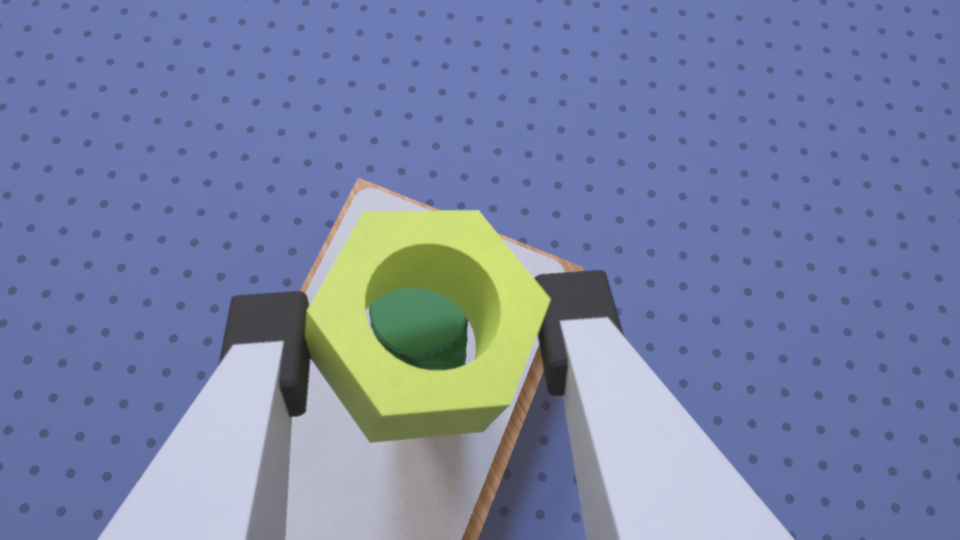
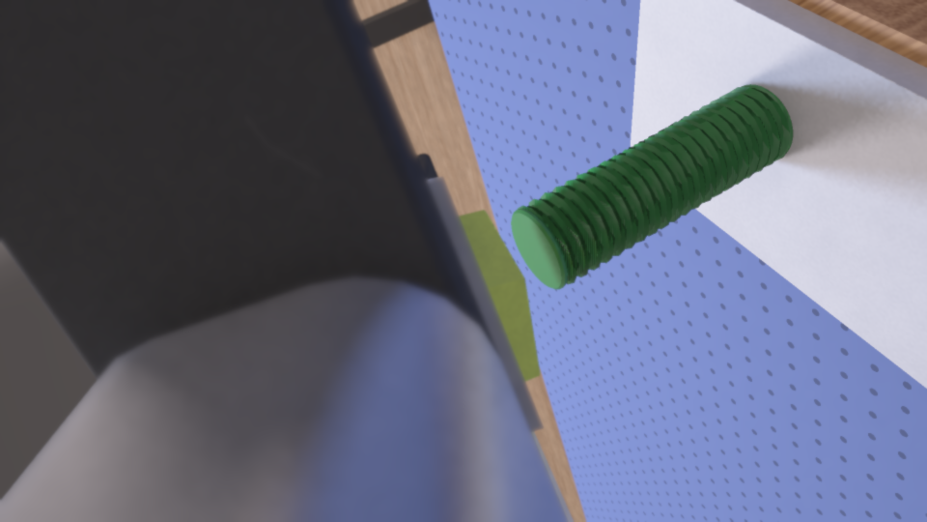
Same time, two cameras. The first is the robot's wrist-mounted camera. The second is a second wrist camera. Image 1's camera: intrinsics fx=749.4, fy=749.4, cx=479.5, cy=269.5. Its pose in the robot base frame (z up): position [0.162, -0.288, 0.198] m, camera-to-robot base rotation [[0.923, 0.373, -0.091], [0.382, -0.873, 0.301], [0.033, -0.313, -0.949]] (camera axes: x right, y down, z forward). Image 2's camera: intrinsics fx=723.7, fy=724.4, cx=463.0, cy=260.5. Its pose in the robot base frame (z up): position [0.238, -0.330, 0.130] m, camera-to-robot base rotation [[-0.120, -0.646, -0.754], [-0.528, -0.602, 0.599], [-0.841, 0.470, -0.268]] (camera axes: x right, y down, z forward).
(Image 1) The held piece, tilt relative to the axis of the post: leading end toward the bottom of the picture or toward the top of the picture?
down
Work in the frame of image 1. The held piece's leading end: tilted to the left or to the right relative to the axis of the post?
left
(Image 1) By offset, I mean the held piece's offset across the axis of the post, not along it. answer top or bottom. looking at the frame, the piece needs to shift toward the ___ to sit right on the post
top
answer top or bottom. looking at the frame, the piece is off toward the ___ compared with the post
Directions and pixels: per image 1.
bottom
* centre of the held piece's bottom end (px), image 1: (416, 343)
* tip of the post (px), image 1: (418, 305)
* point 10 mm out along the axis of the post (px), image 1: (415, 286)
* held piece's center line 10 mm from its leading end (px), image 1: (429, 315)
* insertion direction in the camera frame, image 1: [-0.03, 0.31, 0.95]
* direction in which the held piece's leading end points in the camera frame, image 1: [-0.23, 0.43, 0.87]
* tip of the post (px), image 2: (535, 251)
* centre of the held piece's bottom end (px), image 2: (501, 300)
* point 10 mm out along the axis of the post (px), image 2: (486, 279)
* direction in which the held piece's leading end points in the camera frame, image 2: [0.94, -0.25, 0.24]
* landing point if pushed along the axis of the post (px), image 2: (562, 264)
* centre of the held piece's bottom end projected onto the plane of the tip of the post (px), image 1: (420, 360)
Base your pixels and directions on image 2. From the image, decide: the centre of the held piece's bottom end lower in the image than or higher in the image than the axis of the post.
lower
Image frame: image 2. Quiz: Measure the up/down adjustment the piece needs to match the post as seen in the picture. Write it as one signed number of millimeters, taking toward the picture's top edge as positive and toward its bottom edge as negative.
+4 mm
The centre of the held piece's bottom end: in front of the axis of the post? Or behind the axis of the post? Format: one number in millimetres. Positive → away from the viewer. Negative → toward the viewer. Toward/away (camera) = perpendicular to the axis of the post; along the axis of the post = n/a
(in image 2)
-7
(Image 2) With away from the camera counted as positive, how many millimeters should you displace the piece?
7 mm
